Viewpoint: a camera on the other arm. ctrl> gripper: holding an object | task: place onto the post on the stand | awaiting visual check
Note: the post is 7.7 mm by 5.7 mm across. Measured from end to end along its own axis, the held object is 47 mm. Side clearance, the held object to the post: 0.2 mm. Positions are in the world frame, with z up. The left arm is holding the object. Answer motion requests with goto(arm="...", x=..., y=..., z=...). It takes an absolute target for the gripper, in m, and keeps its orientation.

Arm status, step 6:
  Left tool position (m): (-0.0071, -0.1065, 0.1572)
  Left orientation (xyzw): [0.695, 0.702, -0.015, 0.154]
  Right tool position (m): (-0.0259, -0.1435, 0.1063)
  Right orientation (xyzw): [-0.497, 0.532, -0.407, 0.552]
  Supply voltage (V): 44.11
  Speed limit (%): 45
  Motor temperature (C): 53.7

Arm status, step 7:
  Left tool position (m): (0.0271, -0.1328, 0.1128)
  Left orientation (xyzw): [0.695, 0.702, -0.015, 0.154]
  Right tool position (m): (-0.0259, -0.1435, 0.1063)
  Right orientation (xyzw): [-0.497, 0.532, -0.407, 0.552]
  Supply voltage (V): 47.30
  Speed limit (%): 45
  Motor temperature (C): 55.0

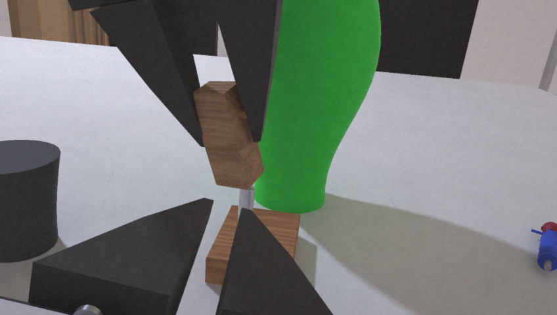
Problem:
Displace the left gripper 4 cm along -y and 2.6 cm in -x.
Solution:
goto(arm="left", x=0.0011, y=-0.1728, z=0.1128)
